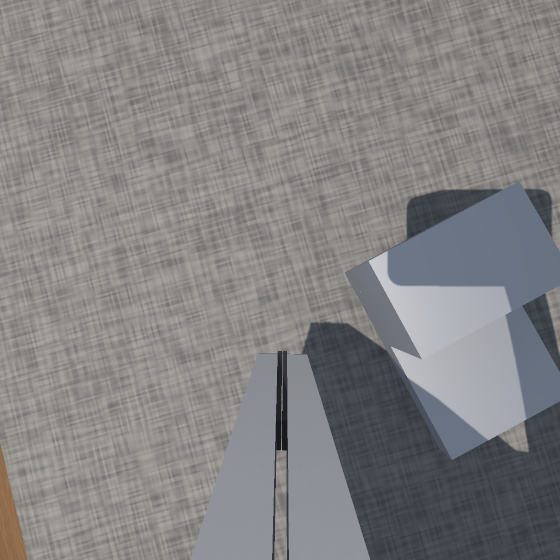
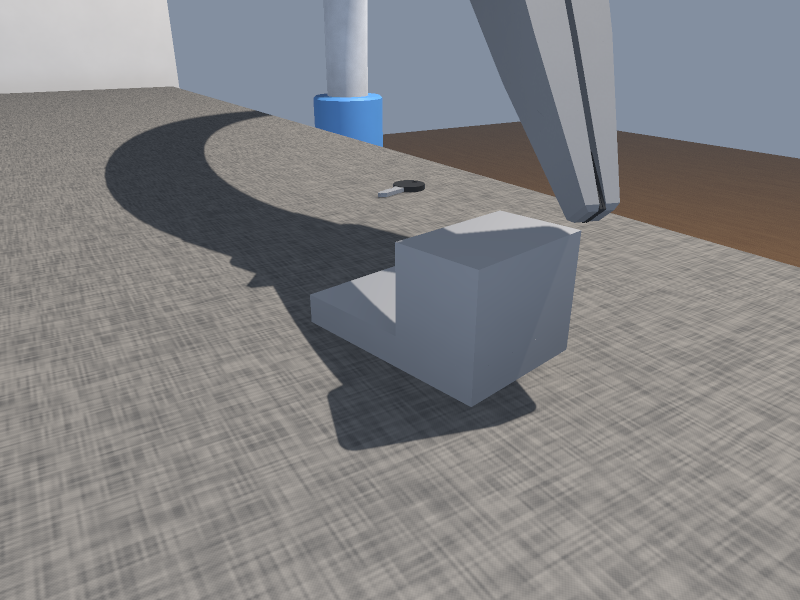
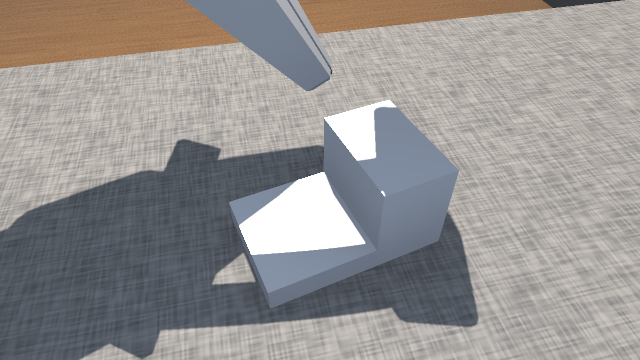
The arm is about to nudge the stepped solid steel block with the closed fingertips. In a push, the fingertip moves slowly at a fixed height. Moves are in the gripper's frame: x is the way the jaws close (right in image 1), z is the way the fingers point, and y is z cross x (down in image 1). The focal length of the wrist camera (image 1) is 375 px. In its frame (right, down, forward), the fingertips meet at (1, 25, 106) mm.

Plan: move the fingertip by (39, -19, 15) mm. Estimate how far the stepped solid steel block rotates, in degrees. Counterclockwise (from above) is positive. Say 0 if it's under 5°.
-17

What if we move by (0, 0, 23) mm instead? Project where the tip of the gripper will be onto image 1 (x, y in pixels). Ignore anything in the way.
(282, 314)

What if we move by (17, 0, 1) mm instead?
(342, 364)

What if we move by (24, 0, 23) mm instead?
(353, 314)
